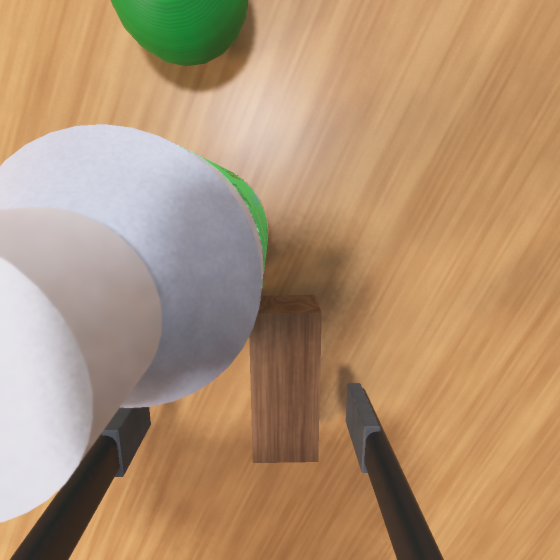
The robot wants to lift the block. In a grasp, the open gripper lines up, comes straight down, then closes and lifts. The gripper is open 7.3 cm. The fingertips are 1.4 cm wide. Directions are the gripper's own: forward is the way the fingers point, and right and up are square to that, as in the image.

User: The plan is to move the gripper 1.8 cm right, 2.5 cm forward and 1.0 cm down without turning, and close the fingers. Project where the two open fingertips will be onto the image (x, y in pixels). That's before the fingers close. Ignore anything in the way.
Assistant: (211, 391) and (373, 389)

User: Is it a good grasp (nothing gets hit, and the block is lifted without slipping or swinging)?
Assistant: Yes.
